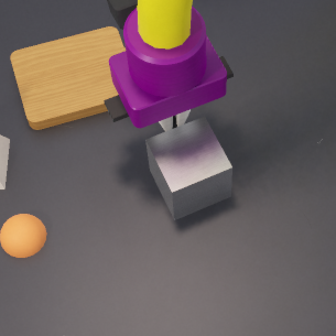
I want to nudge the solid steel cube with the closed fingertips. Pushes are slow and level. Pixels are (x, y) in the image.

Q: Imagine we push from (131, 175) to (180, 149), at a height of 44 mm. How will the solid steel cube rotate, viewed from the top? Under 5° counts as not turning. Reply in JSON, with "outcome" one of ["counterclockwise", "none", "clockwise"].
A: {"outcome": "clockwise"}
